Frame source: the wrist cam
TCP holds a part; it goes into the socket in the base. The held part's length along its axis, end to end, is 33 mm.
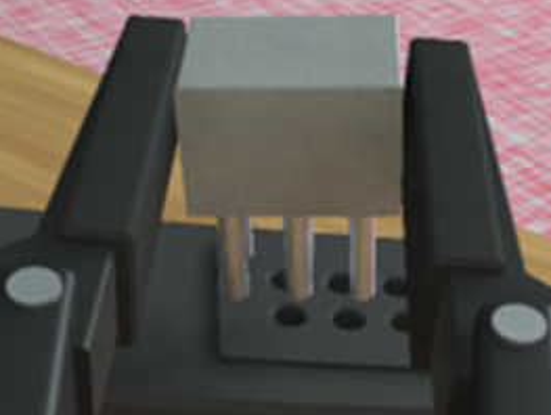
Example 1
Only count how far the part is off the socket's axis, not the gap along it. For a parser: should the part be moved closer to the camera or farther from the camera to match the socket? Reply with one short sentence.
It should be moved farther from the camera.
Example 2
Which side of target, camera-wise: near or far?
Near.
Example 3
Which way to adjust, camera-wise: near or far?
Far.
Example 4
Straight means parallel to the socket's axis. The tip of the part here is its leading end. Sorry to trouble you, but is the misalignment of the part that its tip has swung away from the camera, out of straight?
Yes
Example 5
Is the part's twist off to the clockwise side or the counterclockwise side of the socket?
clockwise
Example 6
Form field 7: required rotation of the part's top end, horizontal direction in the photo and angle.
Right, 9°
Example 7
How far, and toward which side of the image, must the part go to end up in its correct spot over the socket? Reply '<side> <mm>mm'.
right 6.4mm
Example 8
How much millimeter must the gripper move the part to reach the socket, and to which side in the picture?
6.4 mm to the right
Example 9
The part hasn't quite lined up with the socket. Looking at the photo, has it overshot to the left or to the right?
It has overshot to the left.
